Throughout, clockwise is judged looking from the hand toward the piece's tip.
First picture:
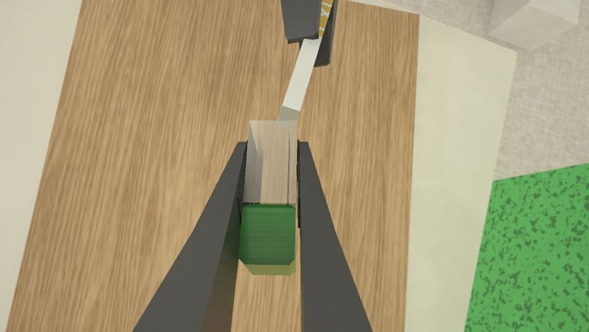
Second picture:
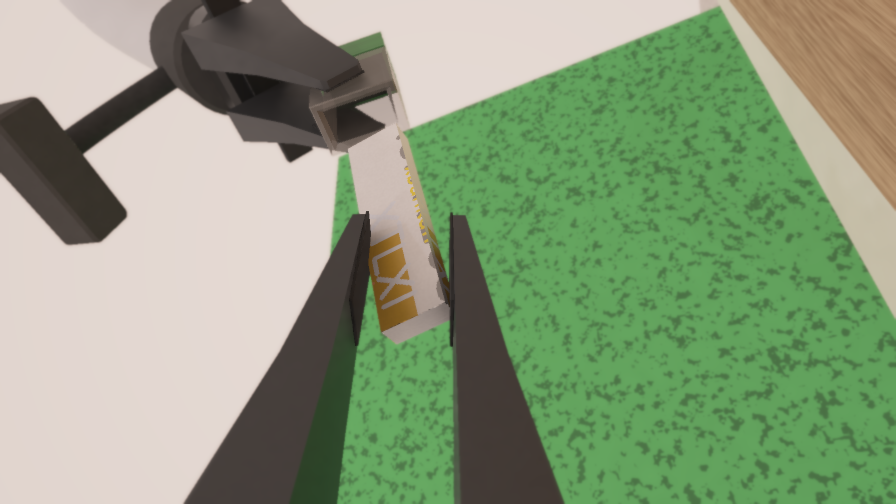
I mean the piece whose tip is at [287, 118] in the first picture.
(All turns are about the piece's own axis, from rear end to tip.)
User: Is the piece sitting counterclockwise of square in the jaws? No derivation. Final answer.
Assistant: yes
